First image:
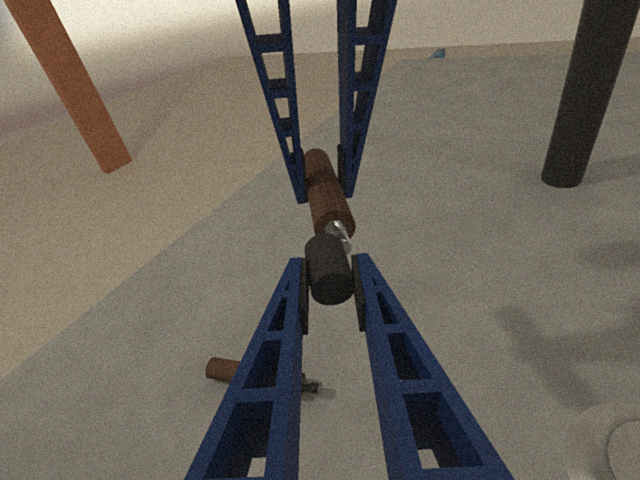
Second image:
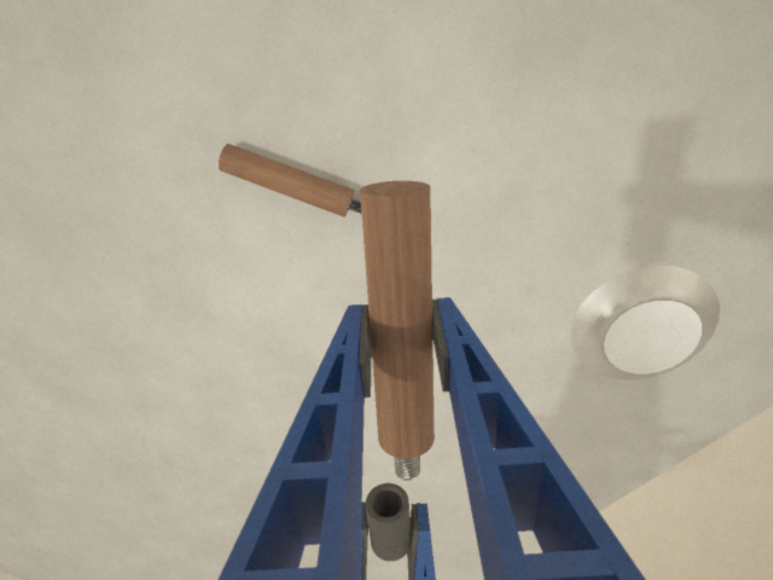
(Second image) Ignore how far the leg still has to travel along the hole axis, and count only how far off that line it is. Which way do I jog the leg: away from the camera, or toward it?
toward
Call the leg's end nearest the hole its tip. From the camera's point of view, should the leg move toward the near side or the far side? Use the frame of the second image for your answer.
Toward the near side.
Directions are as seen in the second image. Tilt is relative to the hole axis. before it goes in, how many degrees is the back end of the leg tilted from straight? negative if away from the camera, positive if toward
-2.6°
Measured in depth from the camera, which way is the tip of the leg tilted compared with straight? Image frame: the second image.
Toward the camera
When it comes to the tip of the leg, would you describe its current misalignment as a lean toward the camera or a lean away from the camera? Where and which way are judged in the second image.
Toward
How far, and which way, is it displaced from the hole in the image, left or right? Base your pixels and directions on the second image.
8.7 mm right
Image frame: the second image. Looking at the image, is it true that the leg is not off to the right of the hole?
No
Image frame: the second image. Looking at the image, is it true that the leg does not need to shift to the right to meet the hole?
Yes
